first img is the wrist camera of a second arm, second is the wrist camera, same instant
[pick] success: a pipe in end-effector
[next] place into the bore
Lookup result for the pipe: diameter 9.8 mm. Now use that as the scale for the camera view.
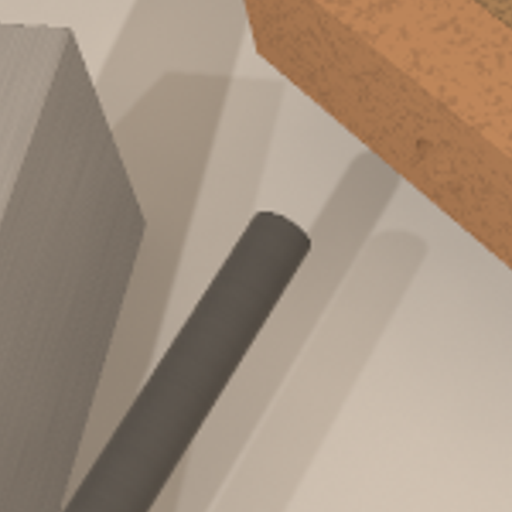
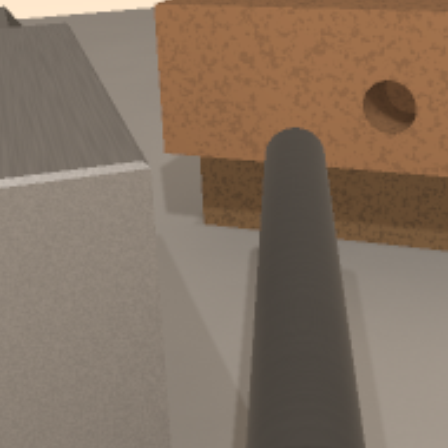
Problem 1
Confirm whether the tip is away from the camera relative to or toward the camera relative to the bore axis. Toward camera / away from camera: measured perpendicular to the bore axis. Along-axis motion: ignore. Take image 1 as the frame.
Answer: away

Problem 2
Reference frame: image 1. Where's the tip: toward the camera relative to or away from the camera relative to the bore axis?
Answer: away

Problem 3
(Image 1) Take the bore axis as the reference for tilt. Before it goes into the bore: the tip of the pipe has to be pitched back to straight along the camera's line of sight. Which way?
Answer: Toward the lens

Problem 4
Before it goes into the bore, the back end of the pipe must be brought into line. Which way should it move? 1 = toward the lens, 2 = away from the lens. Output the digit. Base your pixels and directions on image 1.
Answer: 2

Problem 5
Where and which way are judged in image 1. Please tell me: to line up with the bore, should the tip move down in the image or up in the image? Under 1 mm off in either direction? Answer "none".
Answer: down

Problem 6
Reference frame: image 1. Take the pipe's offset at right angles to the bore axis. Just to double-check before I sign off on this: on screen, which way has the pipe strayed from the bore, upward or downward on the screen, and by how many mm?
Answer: Upward, 7 mm

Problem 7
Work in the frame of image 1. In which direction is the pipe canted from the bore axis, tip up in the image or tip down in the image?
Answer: up
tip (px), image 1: (282, 232)
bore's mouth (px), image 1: (438, 166)
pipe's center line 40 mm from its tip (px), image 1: (142, 454)
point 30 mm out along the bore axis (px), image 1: (286, 286)
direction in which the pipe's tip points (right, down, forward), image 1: [0.42, -0.74, 0.53]
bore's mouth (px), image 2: (389, 107)
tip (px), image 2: (294, 156)
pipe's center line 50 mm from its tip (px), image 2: (299, 283)
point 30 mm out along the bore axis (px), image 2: (335, 156)
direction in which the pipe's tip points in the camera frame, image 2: [-0.02, -0.20, 0.98]
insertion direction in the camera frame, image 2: [0.35, -0.22, 0.91]
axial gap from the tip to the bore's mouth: 24 mm
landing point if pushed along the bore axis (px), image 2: (340, 118)
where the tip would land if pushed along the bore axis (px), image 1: (398, 142)
